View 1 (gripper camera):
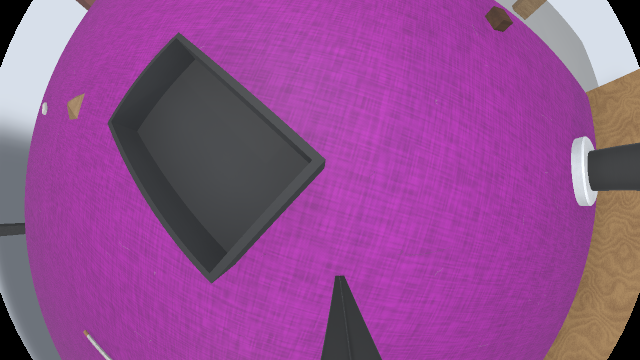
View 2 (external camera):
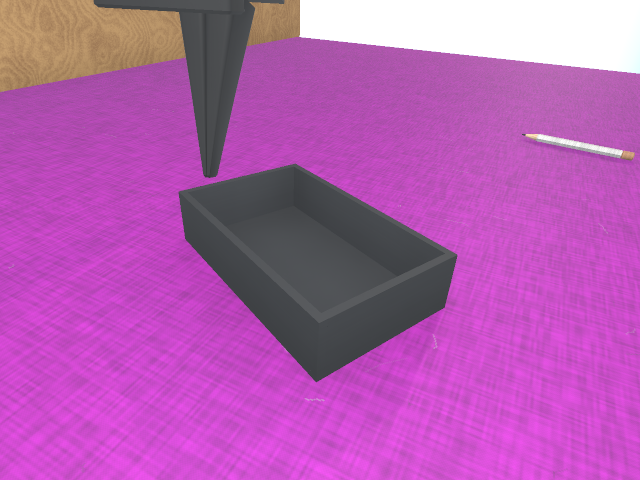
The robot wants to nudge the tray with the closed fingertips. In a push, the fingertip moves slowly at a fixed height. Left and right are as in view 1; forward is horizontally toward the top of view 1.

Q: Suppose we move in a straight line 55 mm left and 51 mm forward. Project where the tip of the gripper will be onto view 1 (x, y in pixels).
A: [235, 187]

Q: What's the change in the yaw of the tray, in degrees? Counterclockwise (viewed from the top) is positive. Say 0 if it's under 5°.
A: 0
